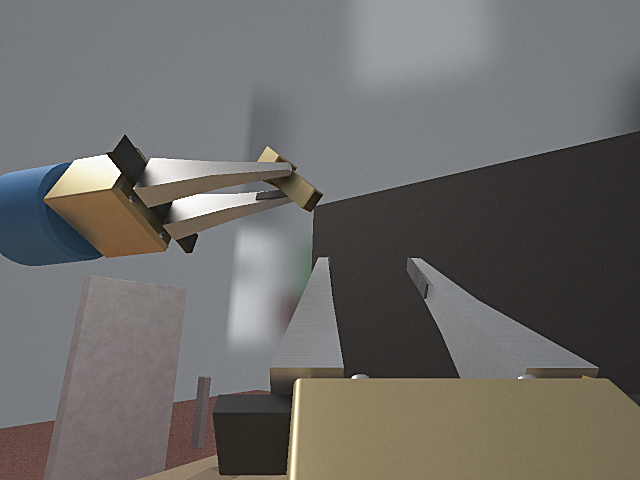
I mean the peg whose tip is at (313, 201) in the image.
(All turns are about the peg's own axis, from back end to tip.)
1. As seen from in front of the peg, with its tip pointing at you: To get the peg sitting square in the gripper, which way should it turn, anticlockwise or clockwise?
Clockwise
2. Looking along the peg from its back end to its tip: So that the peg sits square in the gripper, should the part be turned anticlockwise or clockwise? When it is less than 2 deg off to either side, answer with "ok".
Anticlockwise
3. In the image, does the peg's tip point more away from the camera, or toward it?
Toward
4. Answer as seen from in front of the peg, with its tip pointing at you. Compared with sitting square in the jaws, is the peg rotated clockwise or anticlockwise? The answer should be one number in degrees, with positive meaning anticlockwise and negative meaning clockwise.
31
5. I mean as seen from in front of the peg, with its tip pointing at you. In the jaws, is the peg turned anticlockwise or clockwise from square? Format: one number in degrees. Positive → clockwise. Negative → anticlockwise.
-31
